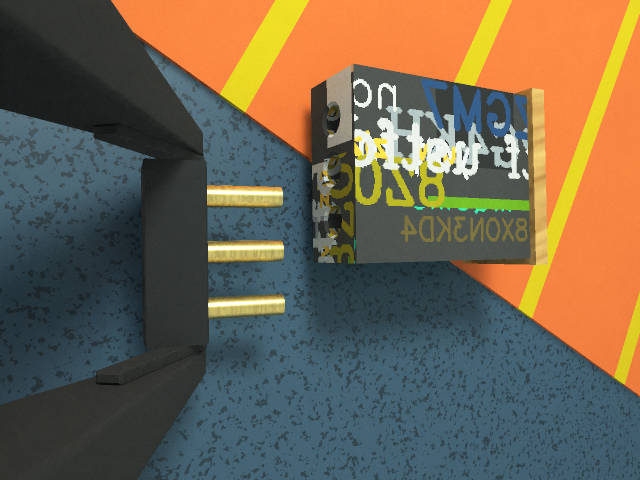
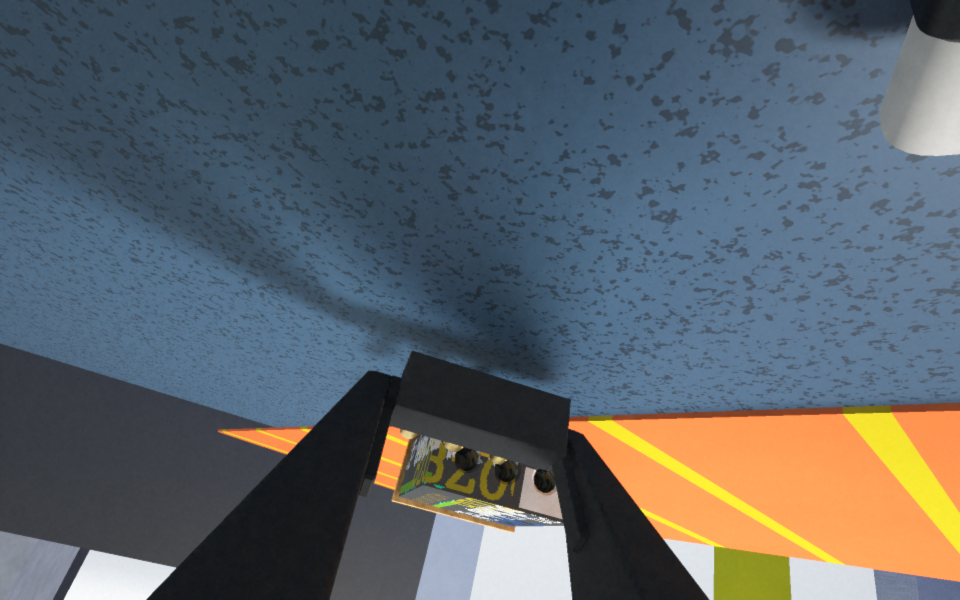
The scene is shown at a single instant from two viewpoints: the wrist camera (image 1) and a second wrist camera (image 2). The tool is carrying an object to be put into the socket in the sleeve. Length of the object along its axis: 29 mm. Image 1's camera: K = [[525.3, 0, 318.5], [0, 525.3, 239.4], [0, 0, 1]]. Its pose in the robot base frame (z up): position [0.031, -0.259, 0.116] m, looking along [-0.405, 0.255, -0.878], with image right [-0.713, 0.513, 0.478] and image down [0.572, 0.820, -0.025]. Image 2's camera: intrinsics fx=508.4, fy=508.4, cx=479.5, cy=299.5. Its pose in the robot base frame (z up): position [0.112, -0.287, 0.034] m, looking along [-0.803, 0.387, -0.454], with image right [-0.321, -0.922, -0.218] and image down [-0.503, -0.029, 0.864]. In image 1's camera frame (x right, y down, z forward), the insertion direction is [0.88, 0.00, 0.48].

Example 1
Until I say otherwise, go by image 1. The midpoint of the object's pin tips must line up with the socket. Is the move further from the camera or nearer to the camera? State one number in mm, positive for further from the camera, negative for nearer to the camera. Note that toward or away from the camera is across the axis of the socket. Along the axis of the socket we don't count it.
1.4

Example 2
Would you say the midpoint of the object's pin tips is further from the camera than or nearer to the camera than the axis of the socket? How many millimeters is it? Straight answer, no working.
nearer, 1.4 mm

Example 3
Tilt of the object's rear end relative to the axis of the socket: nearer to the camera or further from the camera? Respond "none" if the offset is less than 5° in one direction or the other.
further

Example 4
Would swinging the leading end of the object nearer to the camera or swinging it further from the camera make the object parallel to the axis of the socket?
further

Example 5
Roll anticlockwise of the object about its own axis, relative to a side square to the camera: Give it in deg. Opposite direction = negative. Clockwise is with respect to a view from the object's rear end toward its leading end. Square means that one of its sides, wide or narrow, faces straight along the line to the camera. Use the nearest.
0
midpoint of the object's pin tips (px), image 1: (281, 250)
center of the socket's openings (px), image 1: (331, 169)
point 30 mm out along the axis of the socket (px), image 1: (208, 161)
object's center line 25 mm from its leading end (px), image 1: (165, 252)
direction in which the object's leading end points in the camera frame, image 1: [0.94, -0.01, 0.35]
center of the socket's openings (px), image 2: (507, 468)
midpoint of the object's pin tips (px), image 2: (454, 442)
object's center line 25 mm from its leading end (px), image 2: (482, 409)
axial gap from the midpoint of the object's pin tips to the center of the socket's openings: 13.4 mm
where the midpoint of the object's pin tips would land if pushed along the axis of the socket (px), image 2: (443, 449)
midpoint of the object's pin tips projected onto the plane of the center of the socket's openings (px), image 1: (332, 250)
